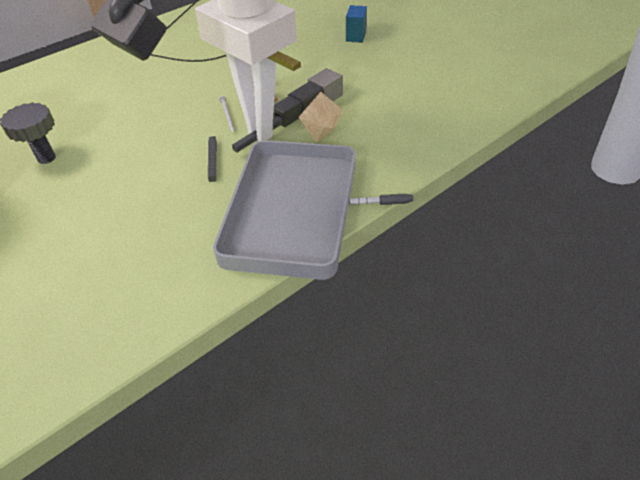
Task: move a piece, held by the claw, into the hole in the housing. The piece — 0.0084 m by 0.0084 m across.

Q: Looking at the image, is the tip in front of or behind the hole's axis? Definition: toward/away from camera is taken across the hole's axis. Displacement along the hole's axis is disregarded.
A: in front

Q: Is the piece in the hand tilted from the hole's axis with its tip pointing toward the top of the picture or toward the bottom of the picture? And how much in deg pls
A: 0°

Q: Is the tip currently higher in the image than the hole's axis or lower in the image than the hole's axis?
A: lower

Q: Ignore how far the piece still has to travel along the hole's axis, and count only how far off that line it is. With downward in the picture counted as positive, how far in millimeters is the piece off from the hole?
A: +4 mm

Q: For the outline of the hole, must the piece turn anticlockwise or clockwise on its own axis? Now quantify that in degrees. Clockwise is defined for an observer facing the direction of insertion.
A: Can't tell exactly from this view: somewhere between 25° clockwise and 33° anticlockwise. I'd look again from closer, or from another side.
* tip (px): [280, 120]
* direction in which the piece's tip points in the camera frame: [0.67, -0.56, 0.49]
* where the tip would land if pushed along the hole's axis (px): [281, 119]
